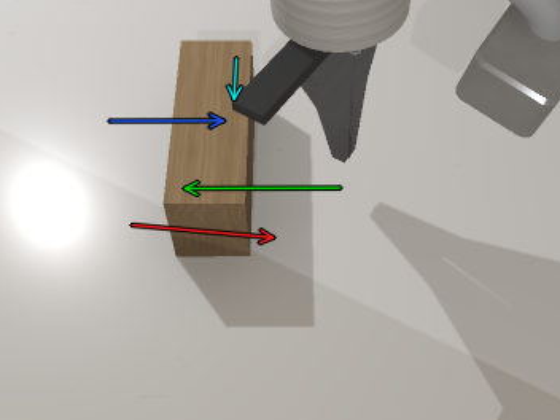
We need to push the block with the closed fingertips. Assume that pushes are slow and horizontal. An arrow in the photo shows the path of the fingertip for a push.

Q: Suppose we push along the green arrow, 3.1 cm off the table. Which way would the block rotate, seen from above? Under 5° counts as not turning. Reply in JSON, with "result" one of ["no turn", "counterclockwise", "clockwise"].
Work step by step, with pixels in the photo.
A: The push goes from (340, 187) to (185, 188).
In the photo, it goes mostly left.
The center of mass is at (214, 145). Projected to the push's height, it's at (213, 138).
The push's line passes below the center of mass.
Pushing left, below the center of mass, turns it clockwise.
Answer: {"result": "clockwise"}
